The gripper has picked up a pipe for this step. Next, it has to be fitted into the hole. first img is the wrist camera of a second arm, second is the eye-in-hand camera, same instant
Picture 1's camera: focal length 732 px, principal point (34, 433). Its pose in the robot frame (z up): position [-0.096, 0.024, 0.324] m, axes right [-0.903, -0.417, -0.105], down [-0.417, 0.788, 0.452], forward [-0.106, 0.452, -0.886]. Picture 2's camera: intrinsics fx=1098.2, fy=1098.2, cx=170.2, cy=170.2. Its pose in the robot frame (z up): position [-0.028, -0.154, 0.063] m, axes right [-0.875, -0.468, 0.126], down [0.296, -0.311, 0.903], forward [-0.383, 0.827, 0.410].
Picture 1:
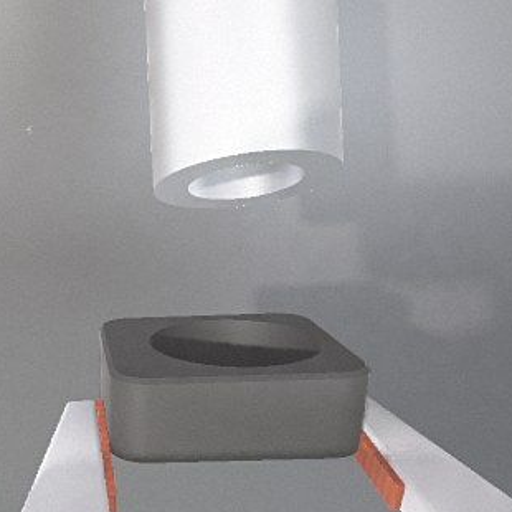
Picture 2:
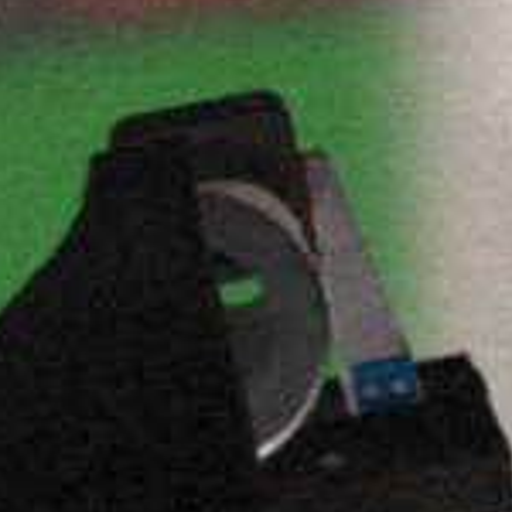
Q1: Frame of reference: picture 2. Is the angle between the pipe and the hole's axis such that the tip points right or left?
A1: Right
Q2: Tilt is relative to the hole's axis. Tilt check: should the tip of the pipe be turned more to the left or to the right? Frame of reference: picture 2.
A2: left
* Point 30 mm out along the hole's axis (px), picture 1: (245, 183)
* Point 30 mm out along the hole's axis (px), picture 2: (228, 256)
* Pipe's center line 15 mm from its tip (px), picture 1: (241, 99)
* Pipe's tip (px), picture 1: (245, 182)
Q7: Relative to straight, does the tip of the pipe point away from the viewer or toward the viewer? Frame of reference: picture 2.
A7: away
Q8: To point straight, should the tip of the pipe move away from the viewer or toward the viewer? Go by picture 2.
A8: toward
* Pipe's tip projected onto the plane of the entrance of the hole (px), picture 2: (222, 204)
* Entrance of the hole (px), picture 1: (234, 341)
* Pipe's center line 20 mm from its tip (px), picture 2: (224, 265)
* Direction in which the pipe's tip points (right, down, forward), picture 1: [0.05, 1.00, 0.03]
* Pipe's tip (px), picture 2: (228, 257)
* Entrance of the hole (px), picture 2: (222, 204)
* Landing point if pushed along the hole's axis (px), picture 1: (234, 341)
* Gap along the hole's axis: 30.1 mm
